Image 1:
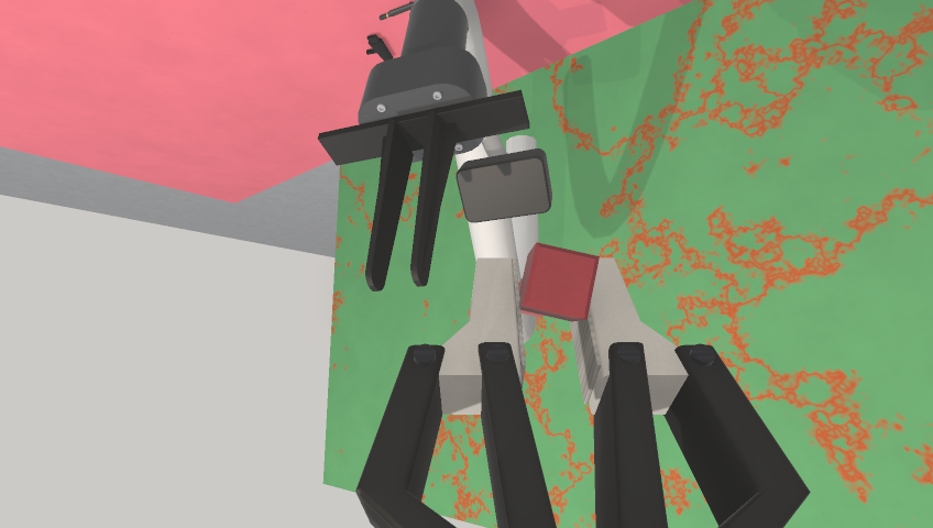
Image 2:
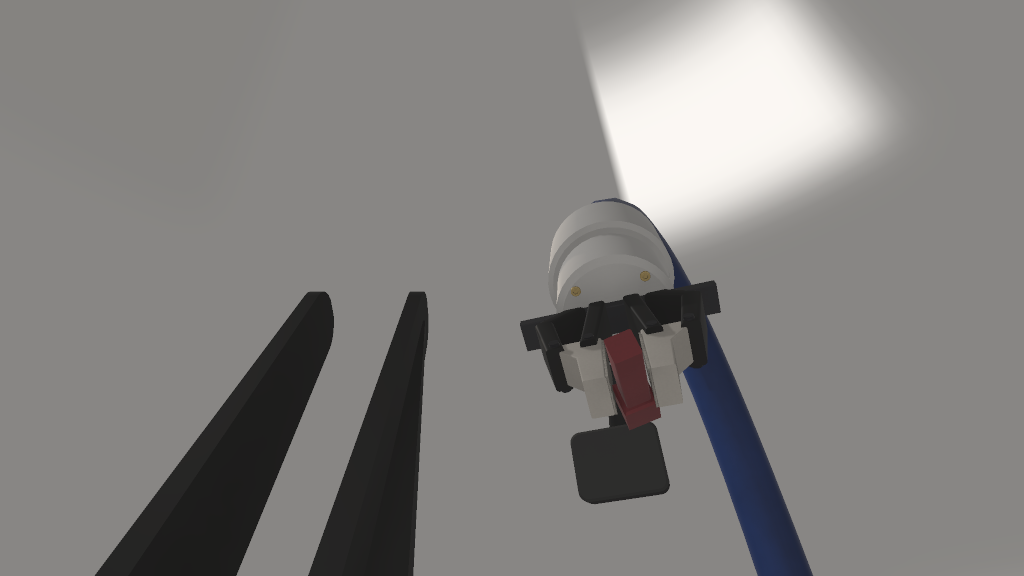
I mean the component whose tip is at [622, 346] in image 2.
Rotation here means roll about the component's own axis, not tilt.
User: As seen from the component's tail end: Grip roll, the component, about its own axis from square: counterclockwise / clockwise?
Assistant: clockwise
